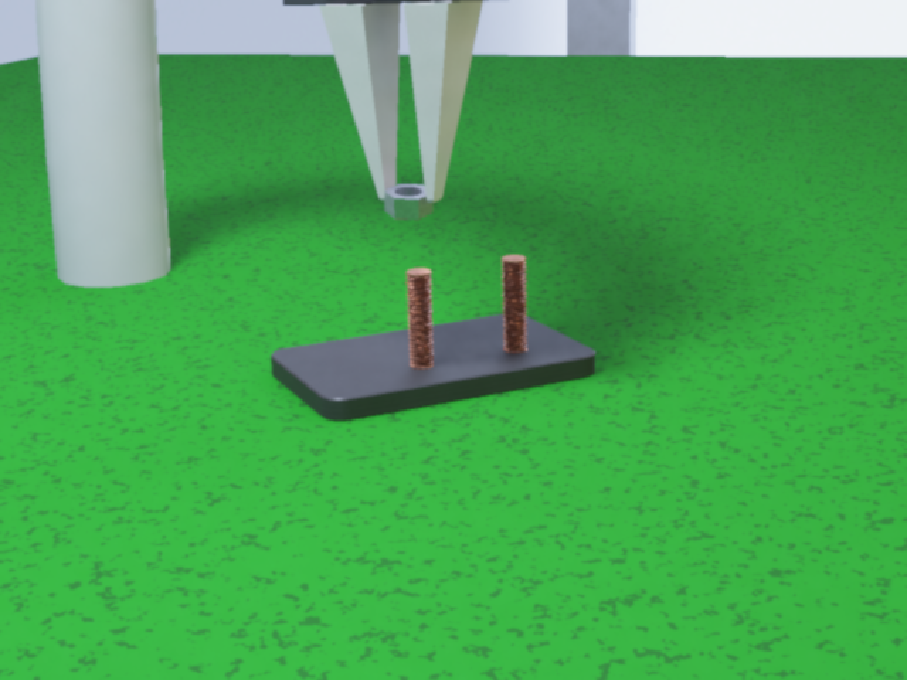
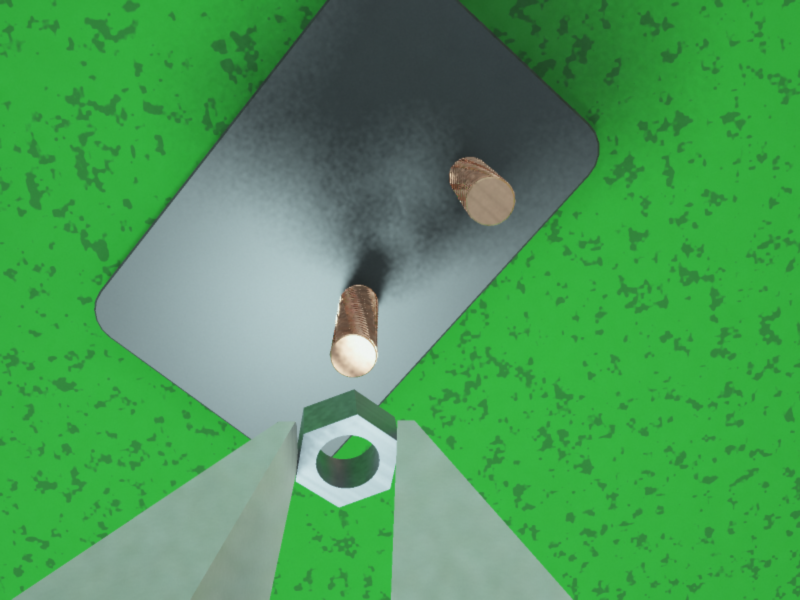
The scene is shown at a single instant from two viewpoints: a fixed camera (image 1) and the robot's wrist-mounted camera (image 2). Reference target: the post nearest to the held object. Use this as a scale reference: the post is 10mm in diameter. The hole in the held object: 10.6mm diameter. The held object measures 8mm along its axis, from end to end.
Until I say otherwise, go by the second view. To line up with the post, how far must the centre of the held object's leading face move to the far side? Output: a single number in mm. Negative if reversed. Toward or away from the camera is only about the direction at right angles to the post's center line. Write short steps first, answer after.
The second view: leading end at (345, 433), post at (353, 356)
The first view: leading end at (408, 212), post at (418, 271)
Let g be the gap along the axis, d the offset away from the second view's camera, and s the offset to the right in the second view
s ≈ 0.0 mm
In the second view it looks 13.7 mm out along the axis: 0.35 g + 0.94 d = 13.7
In the first view it looks 22.6 mm out along the axis: 0.97 g - 0.21 d - 0.13 s = 22.6
Solving: g = 24.5 mm, d = 5.5 mm
Answer: -5.5
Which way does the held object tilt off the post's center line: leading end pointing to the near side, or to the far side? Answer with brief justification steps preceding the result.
If it were straight, the held object would be seen about 26° from end-on
It's seen about 33° from end-on
Its tail end leans 33 - 26 = 7° to the far side, so its leading end points to the near side
Answer: near side
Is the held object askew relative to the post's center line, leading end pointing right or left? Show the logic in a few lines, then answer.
Leading end at (345, 433)
10 mm back along its center line: (348, 467)
If it were straight, that would be at (342, 461)
The difference has a component of 6.7 px right
At about 6.11 px/mm, that's 6.7 / 6.11 = 1.1 mm
Its tail end leans asin(1.1 / 10) = 6° that way, so its leading end points left
Answer: left
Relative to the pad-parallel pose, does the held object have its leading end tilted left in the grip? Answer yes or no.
yes
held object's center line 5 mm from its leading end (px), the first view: (408, 200)
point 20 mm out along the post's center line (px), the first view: (416, 220)
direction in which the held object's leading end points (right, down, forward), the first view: [-0.01, 0.90, 0.43]
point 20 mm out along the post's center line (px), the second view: (349, 395)
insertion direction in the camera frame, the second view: [-0.03, -0.28, 0.96]
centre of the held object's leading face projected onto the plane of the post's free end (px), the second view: (350, 380)
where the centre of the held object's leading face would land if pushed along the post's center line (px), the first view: (411, 274)
